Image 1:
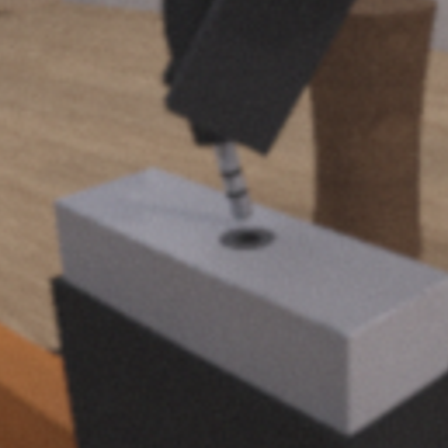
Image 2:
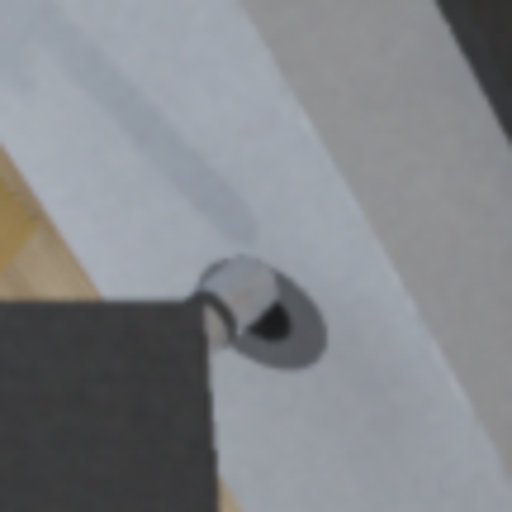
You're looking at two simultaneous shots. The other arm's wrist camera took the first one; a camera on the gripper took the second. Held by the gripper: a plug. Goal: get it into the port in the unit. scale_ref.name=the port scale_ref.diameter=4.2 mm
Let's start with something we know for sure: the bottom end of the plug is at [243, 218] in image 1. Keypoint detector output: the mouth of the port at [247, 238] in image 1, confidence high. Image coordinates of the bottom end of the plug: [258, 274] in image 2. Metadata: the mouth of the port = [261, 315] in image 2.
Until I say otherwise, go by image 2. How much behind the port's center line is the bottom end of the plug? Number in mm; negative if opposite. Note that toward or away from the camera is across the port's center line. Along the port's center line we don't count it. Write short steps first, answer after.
Image 2: tip at [258, 274], port at [261, 315]
Image 1: tip at [243, 218], port at [247, 238]
Let g be the gap along the axis, d the offset away from image 2's camera, and s the offset to the right in image 2
s ≈ -1.5 mm
In image 2 it looks -1.8 mm out along the axis: 0.79 g + 0.62 d = -1.8
In image 1 it looks 3.2 mm out along the axis: 0.92 g - 0.39 d - 0.09 s = 3.2
Solving: g = 1.4 mm, d = -4.6 mm
Answer: -4.6

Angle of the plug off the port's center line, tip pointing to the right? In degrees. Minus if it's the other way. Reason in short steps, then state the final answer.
Tip at [258, 274]
10 mm back along its center line: [148, 373]
If it were straight, that would be at [178, 392]
The difference has a component of 35.2 px to the left
At about 18.18 px/mm, that's 35.2 / 18.18 = 1.9 mm
Its tail end leans asin(1.9 / 10) = 11° that way, so its tip points to the right
Answer: 11

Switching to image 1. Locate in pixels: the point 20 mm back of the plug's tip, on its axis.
[211, 99]

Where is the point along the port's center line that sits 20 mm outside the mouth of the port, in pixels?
[241, 113]

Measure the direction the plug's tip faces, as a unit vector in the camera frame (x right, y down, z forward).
[0.24, 0.90, 0.36]

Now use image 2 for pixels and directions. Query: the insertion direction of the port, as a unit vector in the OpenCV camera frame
[0.51, -0.66, 0.55]

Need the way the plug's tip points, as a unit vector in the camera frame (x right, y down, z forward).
[0.67, -0.56, 0.49]

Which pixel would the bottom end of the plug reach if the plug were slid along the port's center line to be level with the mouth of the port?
[269, 259]

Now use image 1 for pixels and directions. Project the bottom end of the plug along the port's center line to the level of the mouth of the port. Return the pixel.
[244, 225]

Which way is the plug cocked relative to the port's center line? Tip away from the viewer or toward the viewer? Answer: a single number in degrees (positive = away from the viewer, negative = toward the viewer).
0

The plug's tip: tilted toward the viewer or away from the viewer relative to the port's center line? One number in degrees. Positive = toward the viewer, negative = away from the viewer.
0

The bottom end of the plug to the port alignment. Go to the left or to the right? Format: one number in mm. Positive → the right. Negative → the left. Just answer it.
0.4
